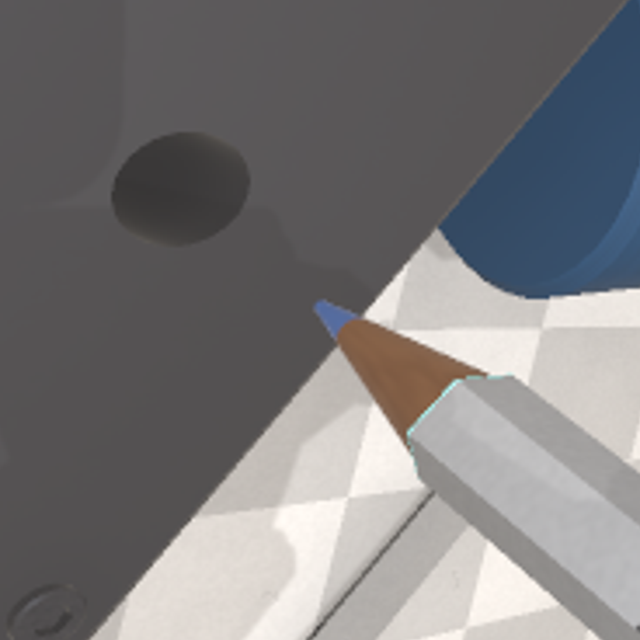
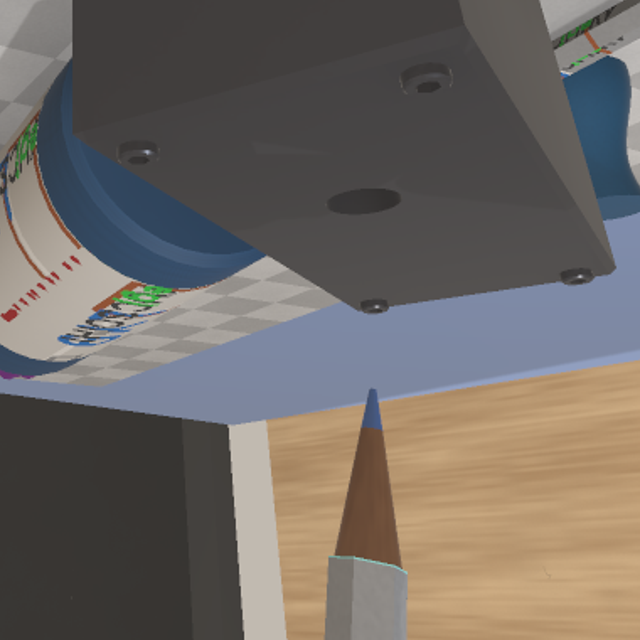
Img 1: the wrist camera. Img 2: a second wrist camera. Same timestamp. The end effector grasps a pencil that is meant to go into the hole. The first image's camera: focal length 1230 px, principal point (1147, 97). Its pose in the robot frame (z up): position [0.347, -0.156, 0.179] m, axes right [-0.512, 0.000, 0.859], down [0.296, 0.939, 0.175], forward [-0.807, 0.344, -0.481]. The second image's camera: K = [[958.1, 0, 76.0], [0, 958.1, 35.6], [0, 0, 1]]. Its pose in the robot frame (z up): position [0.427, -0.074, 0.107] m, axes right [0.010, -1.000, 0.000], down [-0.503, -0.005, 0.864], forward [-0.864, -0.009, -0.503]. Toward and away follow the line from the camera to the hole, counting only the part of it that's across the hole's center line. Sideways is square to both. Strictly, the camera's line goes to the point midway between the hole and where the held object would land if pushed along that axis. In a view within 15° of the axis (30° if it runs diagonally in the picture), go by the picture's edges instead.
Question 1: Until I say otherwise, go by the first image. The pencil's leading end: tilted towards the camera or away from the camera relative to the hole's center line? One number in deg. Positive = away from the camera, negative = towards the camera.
-7.1
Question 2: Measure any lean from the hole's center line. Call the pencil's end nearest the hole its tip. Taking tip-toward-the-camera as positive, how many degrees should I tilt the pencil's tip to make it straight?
-7.1 degrees
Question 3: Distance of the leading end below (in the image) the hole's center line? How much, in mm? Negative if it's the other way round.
3.5
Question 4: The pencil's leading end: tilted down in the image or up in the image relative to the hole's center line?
Up
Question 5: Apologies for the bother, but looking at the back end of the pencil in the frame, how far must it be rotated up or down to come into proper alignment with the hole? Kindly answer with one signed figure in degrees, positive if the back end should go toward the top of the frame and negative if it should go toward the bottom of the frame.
+8.9°
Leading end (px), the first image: (320, 305)
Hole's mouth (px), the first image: (183, 189)
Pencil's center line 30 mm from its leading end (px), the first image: (574, 514)
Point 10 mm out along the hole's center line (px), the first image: (244, 215)
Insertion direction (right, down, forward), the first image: [-0.86, -0.18, 0.48]
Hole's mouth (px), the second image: (363, 201)
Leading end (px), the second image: (373, 389)
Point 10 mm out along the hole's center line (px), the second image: (375, 277)
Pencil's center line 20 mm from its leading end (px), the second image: (367, 581)
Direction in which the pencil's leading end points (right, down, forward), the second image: [0.19, -0.83, 0.53]
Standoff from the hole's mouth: 23.9 mm
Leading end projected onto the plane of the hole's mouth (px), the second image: (344, 196)
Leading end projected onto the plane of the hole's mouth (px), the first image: (165, 231)
